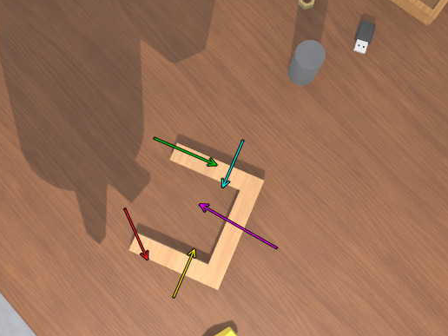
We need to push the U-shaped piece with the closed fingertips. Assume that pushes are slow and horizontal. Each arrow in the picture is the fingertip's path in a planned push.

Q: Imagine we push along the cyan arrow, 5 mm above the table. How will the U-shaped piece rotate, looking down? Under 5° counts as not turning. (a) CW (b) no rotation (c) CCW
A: b
